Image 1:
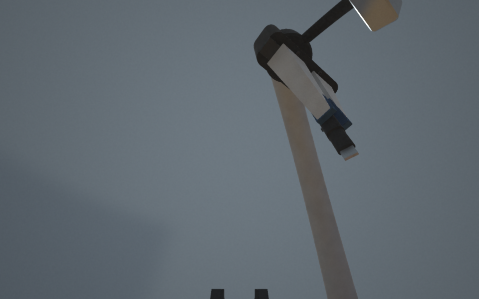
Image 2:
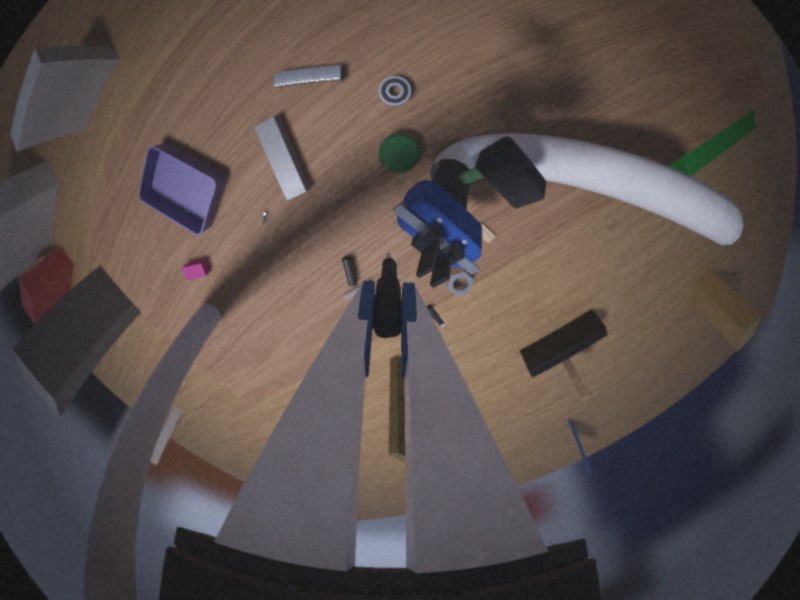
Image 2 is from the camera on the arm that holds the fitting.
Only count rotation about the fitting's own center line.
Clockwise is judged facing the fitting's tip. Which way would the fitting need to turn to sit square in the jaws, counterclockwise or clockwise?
Counterclockwise
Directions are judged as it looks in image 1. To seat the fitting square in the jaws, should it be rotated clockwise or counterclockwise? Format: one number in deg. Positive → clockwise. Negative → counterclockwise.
-15
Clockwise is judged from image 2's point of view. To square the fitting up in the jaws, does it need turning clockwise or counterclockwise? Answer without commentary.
Clockwise
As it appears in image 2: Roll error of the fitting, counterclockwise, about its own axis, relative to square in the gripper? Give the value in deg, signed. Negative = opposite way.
+15
